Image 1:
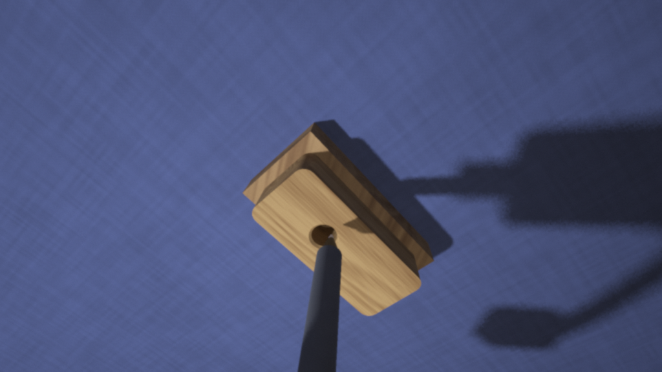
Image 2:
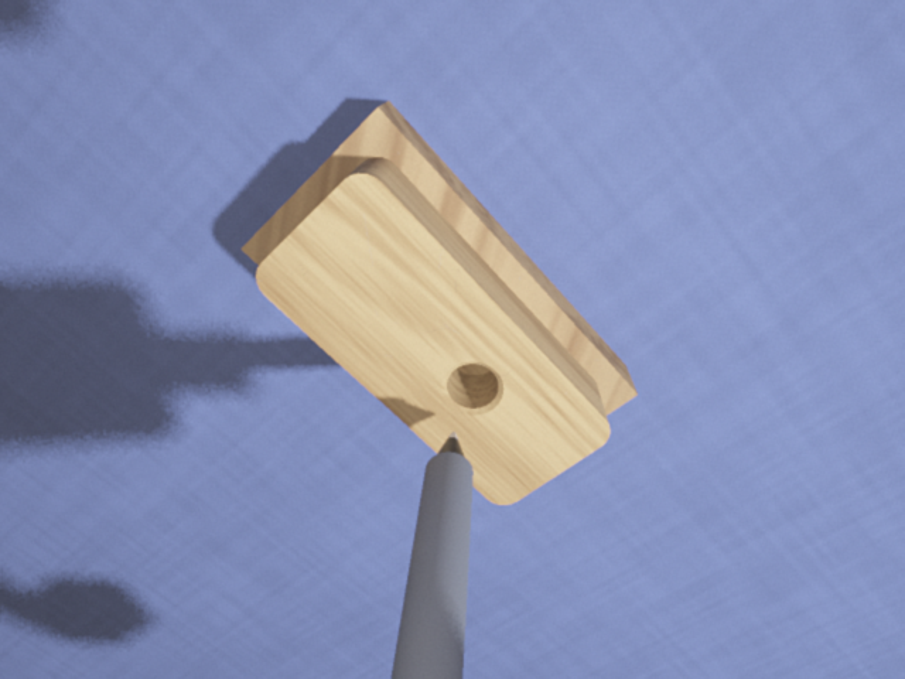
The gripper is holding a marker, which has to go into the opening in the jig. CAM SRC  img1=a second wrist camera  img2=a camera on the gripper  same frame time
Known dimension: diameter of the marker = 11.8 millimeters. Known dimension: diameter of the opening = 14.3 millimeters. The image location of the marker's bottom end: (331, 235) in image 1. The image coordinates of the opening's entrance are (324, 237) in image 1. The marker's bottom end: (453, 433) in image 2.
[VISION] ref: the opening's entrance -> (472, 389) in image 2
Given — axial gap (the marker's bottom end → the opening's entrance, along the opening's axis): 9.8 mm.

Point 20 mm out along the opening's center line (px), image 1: (320, 260)
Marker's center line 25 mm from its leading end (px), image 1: (327, 268)
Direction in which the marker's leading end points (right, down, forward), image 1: [0.06, -0.44, 0.90]
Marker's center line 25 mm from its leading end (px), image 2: (446, 496)
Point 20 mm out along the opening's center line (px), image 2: (470, 430)
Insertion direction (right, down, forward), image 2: [0.06, -0.44, 0.90]
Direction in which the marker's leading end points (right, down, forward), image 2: [0.06, -0.44, 0.90]
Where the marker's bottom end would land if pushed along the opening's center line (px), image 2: (455, 413)
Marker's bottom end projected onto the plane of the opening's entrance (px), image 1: (332, 224)
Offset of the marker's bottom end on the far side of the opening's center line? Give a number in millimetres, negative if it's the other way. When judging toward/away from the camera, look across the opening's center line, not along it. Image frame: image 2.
8
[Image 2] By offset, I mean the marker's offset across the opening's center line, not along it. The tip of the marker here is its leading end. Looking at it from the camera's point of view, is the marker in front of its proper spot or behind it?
behind
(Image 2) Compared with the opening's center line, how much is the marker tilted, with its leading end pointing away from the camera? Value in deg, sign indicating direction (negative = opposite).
0
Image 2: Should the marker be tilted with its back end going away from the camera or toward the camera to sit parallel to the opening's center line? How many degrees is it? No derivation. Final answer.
0 degrees
